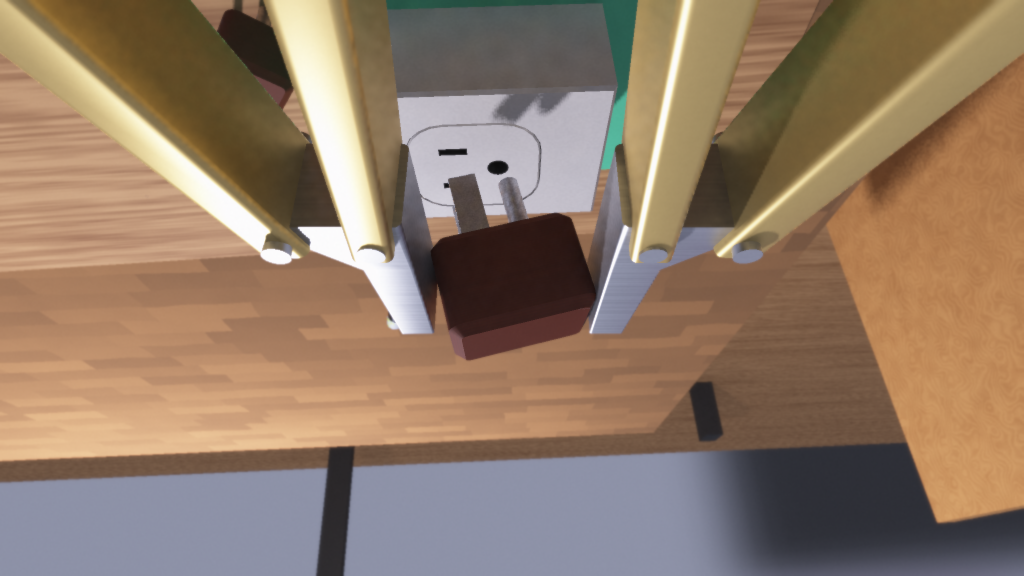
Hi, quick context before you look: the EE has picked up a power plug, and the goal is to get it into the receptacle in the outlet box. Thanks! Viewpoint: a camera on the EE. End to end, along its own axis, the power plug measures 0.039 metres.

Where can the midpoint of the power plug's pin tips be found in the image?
x=483, y=186
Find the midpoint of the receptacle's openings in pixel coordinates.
x=475, y=168
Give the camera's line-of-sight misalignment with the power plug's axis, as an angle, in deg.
60°
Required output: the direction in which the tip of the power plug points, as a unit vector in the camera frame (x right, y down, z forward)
[-0.25, -0.90, 0.35]
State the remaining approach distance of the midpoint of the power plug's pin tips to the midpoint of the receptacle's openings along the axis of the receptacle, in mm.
9.5 mm
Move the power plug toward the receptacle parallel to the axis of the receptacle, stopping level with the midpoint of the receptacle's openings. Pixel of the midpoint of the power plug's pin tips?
x=482, y=156
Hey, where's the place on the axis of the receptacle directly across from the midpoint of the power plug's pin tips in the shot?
x=475, y=198
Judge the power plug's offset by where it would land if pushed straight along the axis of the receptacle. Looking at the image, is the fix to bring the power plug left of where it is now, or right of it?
The fix is to bring it left.
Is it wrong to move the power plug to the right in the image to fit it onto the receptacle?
Yes
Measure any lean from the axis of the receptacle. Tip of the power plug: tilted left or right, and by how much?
Left by 12°
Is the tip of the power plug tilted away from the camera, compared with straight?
No
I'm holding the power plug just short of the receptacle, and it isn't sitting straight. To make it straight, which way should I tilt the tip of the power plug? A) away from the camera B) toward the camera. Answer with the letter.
A
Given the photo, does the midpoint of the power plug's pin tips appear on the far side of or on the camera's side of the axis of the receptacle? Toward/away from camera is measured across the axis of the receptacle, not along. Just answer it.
Camera's side
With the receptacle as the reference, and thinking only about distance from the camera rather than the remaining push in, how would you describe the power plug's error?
Closer to the camera than the target
